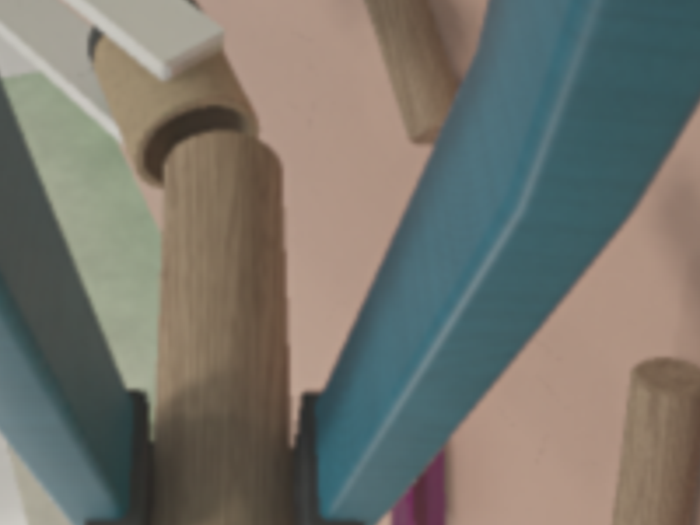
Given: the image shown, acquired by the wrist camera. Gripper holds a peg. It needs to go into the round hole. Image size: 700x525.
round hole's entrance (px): (197, 146)
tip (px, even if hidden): (223, 167)
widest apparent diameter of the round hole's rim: 114 px
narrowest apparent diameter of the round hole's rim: 72 px
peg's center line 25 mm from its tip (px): (223, 285)
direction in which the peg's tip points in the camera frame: [0.00, -0.90, 0.44]
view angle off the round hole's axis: 50 degrees
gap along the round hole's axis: 0.0110 m
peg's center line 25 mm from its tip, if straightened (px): (276, 281)
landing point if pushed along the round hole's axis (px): (202, 123)
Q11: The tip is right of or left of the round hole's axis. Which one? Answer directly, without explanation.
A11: right
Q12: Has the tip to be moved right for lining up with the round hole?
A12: no
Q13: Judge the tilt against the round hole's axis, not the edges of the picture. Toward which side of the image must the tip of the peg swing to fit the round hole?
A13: Left
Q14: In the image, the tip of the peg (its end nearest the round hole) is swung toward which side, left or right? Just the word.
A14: right
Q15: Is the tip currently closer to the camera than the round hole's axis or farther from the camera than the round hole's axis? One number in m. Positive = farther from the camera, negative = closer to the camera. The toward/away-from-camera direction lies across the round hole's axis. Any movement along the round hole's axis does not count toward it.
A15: -0.0053
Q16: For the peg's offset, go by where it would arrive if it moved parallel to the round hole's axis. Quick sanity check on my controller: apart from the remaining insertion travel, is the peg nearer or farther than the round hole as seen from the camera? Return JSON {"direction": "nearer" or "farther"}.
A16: {"direction": "nearer"}
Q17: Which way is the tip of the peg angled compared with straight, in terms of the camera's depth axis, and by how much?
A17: Away from the camera, 7°
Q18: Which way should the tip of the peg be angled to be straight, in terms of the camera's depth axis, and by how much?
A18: Toward the camera, 7°
